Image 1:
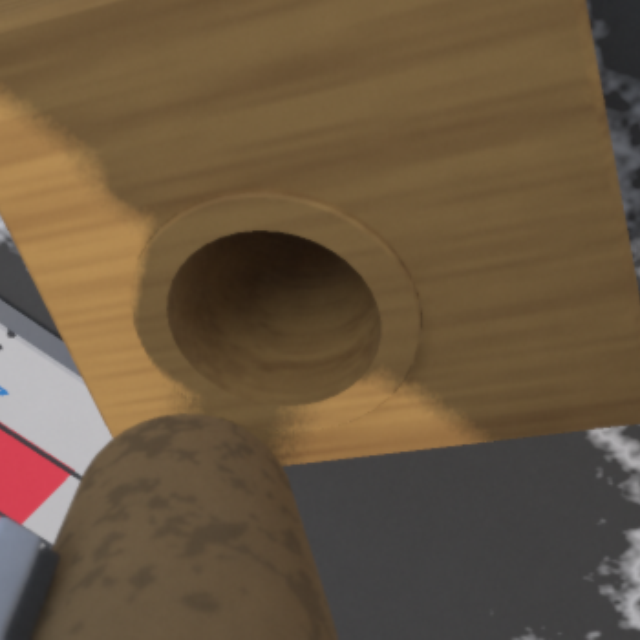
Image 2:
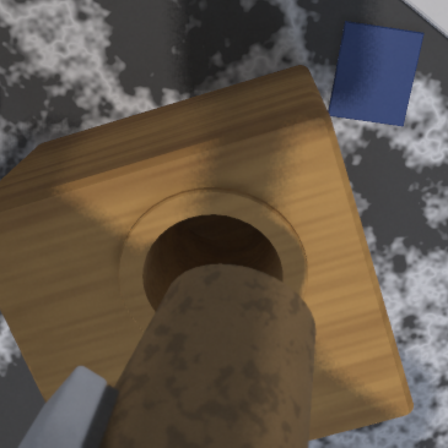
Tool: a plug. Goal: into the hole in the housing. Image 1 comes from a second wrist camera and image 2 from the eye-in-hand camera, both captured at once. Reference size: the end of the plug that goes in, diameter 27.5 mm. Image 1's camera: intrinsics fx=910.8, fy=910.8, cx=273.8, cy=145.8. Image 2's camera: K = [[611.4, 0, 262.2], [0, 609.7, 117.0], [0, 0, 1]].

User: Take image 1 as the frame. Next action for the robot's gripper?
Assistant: Tilt the plug's back end 8.3° left and 20.0° away from the camera, pivoting on its tip. Shift the plug 3.9 mm right and 8.7 mm towards the camera. Then slide it straight in.
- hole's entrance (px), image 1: (272, 322)
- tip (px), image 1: (184, 516)
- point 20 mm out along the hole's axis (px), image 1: (243, 436)
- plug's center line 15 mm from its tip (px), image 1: (180, 608)
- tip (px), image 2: (239, 319)
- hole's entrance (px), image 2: (213, 278)
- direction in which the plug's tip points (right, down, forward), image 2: [0.21, -0.54, 0.82]
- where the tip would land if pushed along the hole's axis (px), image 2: (241, 244)
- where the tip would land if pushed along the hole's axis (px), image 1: (230, 364)
